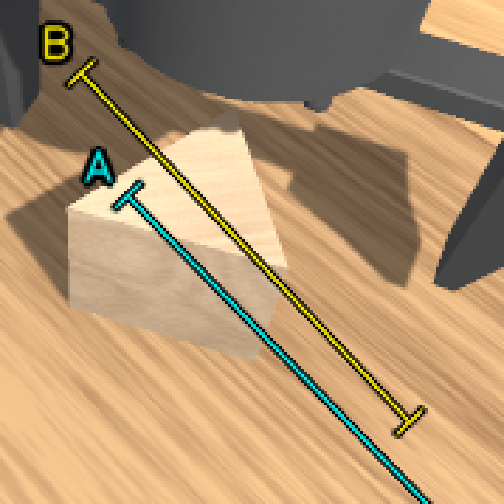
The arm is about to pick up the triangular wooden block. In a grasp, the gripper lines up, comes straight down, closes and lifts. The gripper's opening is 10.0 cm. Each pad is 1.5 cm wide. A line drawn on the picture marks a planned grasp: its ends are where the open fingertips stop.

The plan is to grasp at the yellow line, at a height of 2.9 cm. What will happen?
It's held firmly, and lifts cleanly.
